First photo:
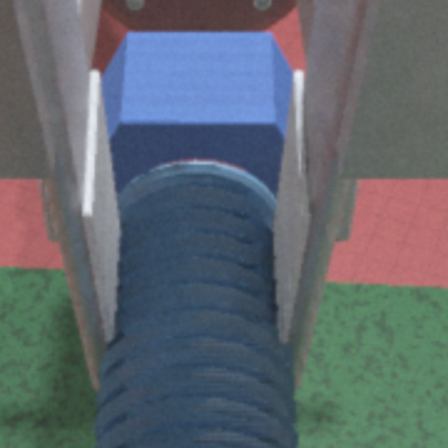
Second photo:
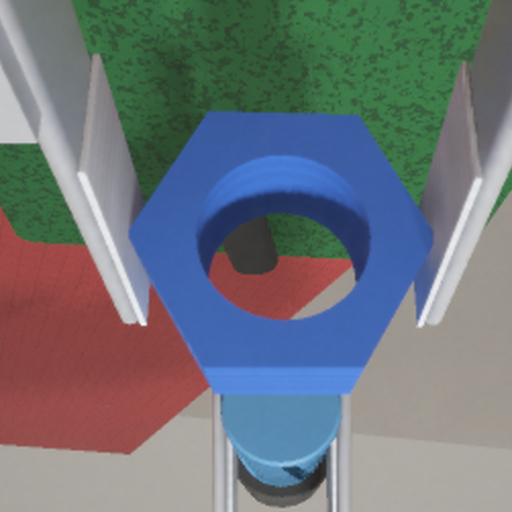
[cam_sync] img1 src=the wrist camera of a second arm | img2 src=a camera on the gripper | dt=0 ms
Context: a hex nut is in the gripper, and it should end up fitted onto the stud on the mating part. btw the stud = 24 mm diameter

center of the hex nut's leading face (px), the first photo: [198, 218]
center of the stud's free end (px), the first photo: [196, 224]
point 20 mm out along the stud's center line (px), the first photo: [196, 122]
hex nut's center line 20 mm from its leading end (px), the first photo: [199, 133]
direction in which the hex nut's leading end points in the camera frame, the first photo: [-0.01, 0.87, -0.50]
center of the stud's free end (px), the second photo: [281, 404]
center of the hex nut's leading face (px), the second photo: [282, 282]
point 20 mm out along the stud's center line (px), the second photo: [281, 383]
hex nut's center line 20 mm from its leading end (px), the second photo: [284, 236]
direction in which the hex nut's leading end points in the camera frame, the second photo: [-0.06, 0.21, 0.98]
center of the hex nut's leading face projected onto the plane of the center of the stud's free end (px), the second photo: [282, 313]
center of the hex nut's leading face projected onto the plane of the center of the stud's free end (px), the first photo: [198, 308]
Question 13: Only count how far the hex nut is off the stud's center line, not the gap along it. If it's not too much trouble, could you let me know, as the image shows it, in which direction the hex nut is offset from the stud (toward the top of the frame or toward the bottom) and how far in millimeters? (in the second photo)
Toward the top of the frame, 17.8 mm
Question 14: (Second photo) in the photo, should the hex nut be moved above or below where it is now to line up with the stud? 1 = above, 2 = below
2
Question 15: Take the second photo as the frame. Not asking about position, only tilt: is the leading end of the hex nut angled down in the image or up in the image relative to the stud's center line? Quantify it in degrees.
0°
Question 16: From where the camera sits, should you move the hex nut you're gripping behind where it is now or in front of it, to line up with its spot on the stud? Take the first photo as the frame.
In front
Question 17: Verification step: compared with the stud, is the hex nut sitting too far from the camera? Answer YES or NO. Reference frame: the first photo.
YES
